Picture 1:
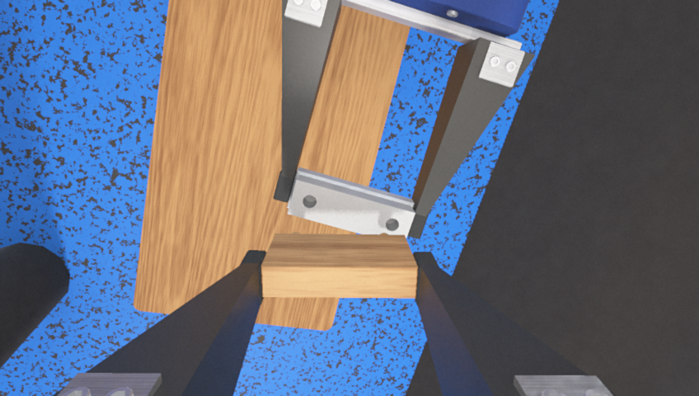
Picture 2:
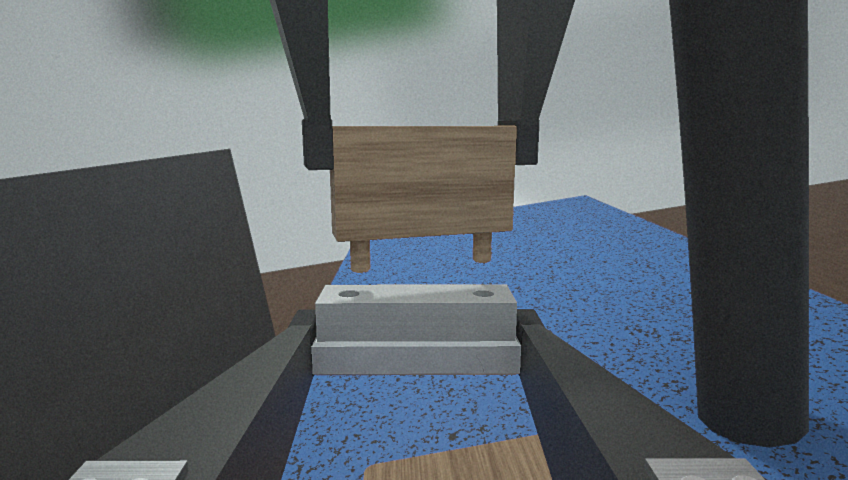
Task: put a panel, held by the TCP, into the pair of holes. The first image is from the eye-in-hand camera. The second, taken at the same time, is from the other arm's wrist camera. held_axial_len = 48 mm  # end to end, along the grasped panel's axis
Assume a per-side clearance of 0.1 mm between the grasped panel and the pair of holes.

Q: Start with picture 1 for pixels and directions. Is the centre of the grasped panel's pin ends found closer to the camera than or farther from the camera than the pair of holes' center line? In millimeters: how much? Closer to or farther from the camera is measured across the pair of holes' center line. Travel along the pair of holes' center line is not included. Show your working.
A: Picture 1: leading end at (339, 238), pair of holes at (351, 213)
Picture 2: leading end at (423, 265), pair of holes at (416, 293)
Let g be the gap along the axis, d the offset away from picture 1's camera, and s the offset to the right in picture 1
s ≈ -6.1 mm
In picture 1 it looks 11.9 mm out along the axis: 0.31 g + 0.95 d + 0.04 s = 11.9
In picture 2 it looks 9.6 mm out along the axis: 0.95 g + 0.31 d - 0.1 s = 9.6
Solving: g = 5.9 mm, d = 10.9 mm
Final answer: 10.9 mm farther

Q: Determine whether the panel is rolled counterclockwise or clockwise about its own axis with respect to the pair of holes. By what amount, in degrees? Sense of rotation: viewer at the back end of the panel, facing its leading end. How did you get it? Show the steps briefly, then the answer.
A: Across its leading end, its midline runs from (289, 237) to (390, 238)
Matched to the pair of holes, that would run from (291, 224) to (387, 251)
So it's rolled about 16° counterclockwise
Final answer: 16° counterclockwise
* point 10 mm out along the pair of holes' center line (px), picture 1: (351, 219)
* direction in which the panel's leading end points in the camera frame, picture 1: [-0.01, -0.26, 0.97]
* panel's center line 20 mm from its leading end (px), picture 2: (423, 208)
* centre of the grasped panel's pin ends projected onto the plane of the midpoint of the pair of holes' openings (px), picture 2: (423, 282)
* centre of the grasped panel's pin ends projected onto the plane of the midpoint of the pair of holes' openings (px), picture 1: (340, 233)
